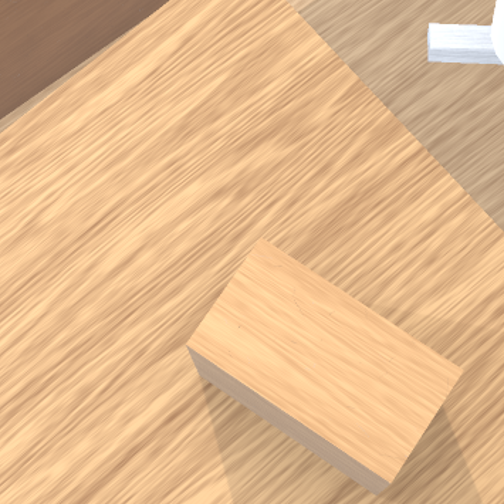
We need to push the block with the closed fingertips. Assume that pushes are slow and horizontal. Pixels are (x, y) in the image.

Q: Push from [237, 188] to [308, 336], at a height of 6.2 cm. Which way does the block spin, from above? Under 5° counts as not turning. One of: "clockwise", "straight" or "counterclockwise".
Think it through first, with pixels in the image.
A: In the image, it goes mostly down.
The center of mass is at [321, 373]. Projected to the push's height, it's at [322, 365].
The push's line passes through the center of mass.
Pushing down, through the center of mass, slides it with almost no turn.
Answer: straight
